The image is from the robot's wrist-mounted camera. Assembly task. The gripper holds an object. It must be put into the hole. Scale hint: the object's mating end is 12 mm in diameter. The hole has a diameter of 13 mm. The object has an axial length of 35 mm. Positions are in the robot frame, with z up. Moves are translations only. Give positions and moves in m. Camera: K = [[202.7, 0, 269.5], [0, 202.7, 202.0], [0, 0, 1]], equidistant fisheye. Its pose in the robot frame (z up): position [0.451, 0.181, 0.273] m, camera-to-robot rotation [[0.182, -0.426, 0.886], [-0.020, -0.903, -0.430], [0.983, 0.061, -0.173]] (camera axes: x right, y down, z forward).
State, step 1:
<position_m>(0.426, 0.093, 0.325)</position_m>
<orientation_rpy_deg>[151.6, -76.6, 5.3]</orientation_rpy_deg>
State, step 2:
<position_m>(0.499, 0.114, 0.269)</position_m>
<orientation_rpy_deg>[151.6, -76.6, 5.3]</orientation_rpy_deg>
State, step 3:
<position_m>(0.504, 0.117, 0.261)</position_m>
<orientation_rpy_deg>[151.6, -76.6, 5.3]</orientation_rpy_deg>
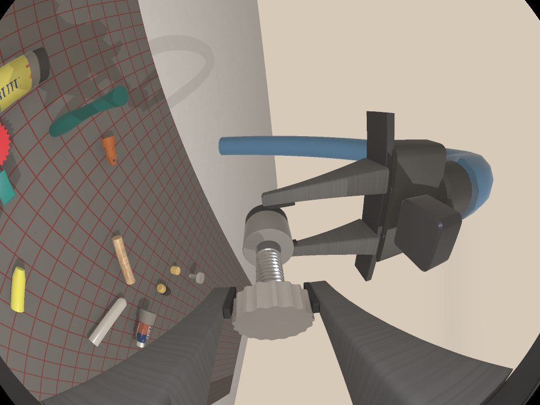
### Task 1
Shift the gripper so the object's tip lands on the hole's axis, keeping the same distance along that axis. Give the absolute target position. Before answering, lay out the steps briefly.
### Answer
Now at (0.504, 0.117, 0.261)
Move by (0.000, -0.003, 0.000)
x: 0.504 + 0.000 = 0.504
y: 0.117 - 0.003 = 0.114
z: 0.261 + 0.000 = 0.261
=> (0.504, 0.114, 0.261)

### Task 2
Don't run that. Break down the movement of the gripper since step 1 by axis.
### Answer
(0.078, 0.024, -0.064)

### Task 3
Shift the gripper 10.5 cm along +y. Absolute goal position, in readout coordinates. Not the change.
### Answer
(0.504, 0.222, 0.261)
